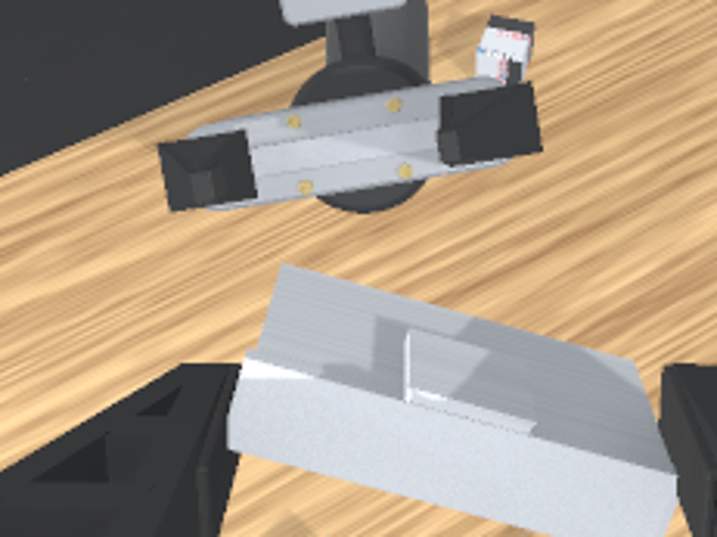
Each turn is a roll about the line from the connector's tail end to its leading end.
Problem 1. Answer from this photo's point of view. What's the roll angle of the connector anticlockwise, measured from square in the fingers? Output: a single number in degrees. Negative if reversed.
-17

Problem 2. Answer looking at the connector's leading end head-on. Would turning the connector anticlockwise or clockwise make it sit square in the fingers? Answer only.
Clockwise
